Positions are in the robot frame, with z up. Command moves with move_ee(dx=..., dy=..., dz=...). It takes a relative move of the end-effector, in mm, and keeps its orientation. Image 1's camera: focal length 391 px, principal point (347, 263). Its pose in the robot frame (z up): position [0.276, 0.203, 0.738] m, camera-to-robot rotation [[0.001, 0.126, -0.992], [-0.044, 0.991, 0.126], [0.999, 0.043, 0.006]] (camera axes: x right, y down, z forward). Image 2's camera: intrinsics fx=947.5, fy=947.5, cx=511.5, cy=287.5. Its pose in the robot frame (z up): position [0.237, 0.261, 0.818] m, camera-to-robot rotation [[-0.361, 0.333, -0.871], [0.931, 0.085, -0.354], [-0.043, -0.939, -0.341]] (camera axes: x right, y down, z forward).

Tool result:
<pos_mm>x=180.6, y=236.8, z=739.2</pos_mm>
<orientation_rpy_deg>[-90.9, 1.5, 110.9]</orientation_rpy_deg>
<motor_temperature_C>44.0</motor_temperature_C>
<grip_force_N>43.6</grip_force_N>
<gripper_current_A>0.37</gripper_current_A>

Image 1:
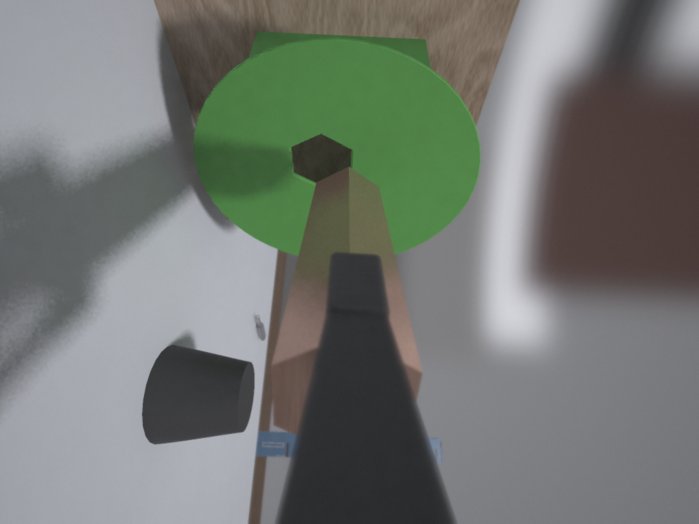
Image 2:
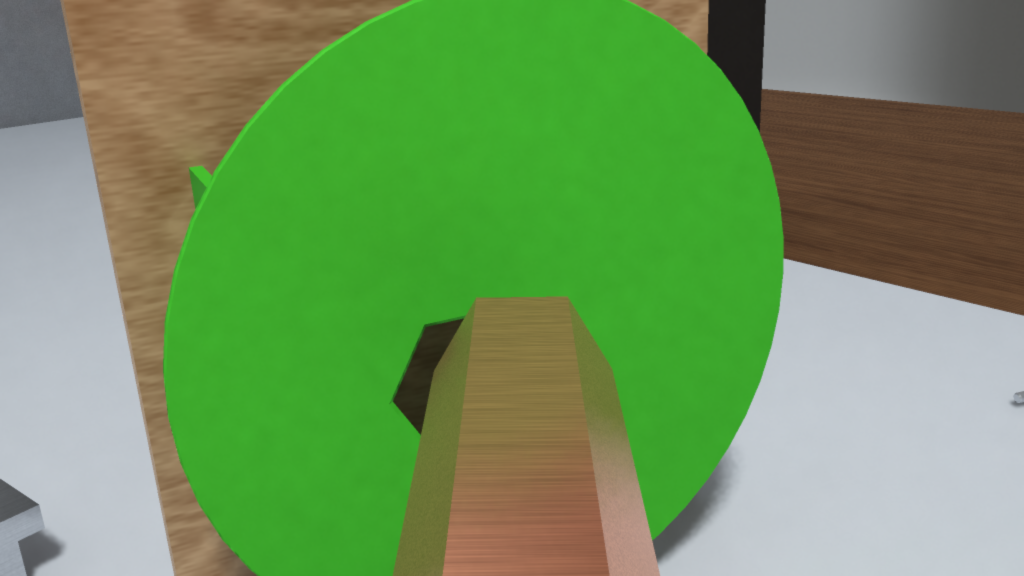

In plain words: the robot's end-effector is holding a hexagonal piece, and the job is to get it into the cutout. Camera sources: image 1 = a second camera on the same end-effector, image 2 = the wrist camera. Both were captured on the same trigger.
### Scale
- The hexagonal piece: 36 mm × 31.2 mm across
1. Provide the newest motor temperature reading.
44.0 C
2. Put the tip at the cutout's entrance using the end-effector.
move_ee(dx=-18.6, dy=-20.9, dz=-14.6)
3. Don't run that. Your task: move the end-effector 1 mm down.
move_ee(dx=0.0, dy=0.0, dz=-1.0)
